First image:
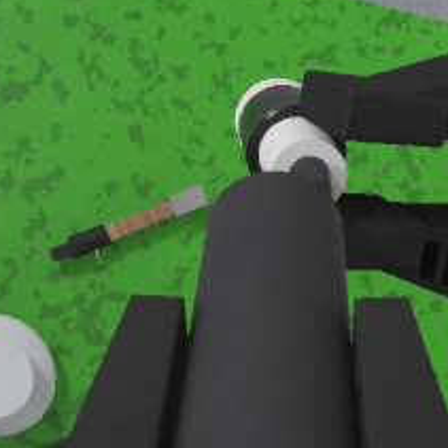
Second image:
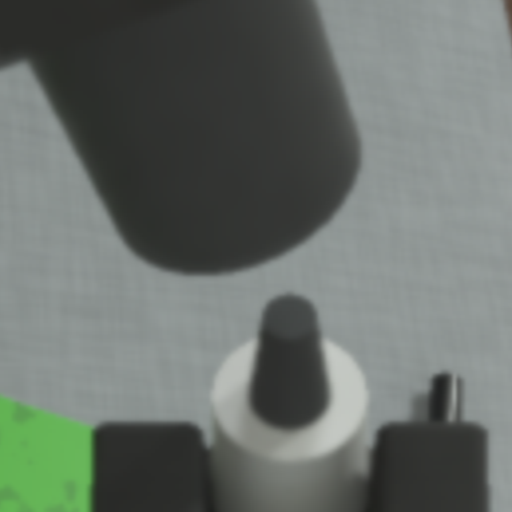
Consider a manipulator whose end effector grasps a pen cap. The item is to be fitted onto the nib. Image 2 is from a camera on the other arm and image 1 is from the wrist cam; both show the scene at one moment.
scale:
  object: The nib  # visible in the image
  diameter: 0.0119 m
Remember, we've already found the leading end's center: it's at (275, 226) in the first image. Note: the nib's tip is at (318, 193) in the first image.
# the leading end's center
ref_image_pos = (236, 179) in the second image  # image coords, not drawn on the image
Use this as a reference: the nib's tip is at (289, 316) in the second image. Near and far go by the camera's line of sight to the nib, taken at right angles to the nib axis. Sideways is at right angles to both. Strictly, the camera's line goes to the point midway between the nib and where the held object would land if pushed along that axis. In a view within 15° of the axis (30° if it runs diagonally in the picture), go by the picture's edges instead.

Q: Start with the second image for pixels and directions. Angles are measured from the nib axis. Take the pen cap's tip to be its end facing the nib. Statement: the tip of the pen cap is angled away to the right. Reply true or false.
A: true
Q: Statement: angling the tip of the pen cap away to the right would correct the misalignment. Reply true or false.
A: false
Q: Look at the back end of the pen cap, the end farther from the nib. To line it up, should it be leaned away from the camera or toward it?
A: Toward it
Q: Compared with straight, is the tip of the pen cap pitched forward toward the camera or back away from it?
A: The tip is pitched forward toward the camera.
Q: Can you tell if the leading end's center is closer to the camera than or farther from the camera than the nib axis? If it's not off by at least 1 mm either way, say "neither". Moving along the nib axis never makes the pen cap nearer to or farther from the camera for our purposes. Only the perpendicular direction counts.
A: farther
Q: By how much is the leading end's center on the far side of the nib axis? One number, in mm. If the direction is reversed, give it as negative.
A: 6.0
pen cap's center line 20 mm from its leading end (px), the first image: (270, 329)
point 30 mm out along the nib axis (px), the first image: (365, 274)
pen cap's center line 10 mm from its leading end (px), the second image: (184, 57)
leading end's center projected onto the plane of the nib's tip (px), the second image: (239, 244)
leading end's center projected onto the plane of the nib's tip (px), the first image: (270, 212)
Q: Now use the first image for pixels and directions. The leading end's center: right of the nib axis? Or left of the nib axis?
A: left
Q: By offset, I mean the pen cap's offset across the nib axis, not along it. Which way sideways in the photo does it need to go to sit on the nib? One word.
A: right
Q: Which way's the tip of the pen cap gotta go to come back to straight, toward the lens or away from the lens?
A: Away
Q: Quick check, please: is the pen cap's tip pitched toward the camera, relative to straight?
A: Yes
